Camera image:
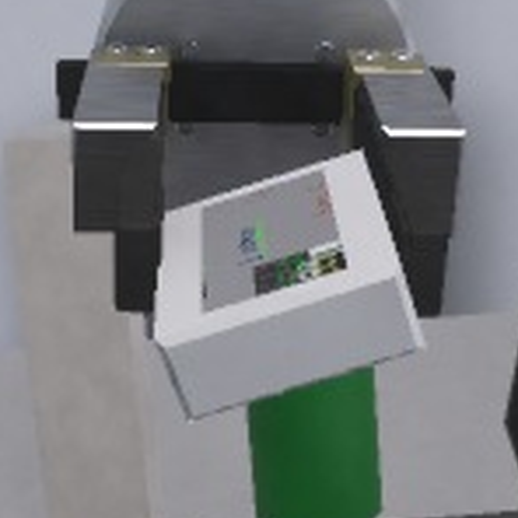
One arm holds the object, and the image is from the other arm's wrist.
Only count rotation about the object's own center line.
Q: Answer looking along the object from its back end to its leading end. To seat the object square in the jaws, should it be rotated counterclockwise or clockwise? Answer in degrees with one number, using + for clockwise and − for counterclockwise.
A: -20
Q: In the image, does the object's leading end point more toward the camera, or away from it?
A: Toward
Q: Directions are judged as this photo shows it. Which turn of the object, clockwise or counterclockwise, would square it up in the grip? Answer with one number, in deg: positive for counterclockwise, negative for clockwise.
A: -20
